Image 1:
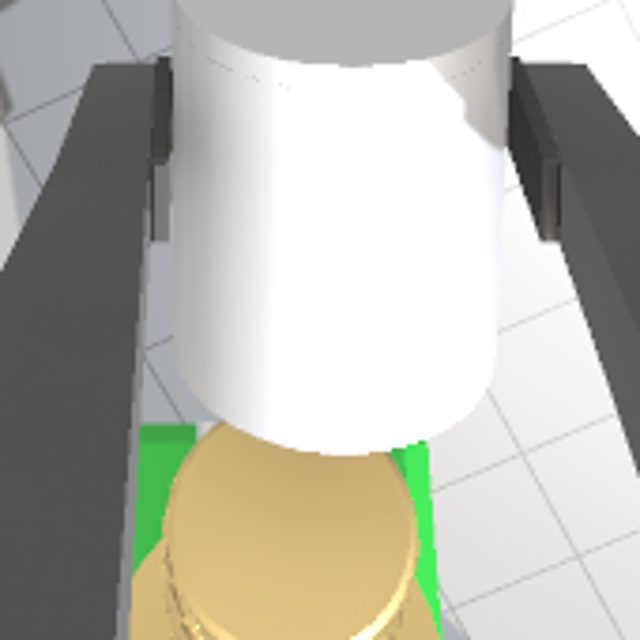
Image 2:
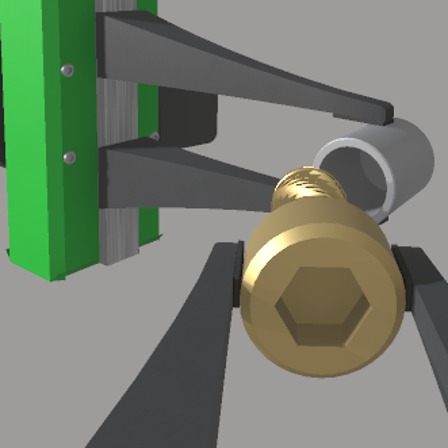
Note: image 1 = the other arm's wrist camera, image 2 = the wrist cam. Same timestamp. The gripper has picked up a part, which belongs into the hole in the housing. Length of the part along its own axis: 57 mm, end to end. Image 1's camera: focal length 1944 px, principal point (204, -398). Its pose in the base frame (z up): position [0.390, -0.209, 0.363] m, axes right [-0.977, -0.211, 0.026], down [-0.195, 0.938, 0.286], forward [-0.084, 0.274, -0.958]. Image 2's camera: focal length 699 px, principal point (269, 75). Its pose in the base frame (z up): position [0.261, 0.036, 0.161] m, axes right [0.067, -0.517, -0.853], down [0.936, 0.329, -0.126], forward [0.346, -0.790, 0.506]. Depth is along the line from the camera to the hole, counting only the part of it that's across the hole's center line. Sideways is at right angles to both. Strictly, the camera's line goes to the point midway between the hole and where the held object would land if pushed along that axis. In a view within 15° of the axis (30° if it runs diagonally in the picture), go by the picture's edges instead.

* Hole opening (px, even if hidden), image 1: (333, 345)
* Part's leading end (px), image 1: (291, 524)
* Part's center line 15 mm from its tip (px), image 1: (285, 583)
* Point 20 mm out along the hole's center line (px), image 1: (329, 554)
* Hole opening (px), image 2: (351, 183)
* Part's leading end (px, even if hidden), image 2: (308, 201)
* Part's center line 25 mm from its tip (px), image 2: (313, 238)
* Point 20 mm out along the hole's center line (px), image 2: (316, 204)
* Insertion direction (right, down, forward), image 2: [0.52, -0.12, 0.84]
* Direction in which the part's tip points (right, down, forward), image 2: [0.01, -0.16, 0.99]
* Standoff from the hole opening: 10 mm
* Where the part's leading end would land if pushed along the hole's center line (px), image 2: (326, 191)
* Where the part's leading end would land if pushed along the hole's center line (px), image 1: (293, 408)
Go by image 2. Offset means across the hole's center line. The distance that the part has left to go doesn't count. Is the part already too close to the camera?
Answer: No
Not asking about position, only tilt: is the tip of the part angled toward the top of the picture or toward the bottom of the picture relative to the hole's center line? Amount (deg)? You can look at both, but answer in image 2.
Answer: 18 degrees up
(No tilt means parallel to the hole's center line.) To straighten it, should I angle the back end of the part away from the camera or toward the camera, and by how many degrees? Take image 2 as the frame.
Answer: Away from the camera, 26 degrees
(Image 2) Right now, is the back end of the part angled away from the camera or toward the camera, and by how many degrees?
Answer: Toward the camera, 26 degrees
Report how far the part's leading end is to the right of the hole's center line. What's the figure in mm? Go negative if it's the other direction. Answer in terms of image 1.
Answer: -3
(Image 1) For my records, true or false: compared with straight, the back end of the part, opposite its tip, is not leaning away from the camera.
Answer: False
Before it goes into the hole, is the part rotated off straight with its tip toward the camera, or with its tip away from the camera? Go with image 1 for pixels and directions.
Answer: It's rotated with its tip toward the camera.
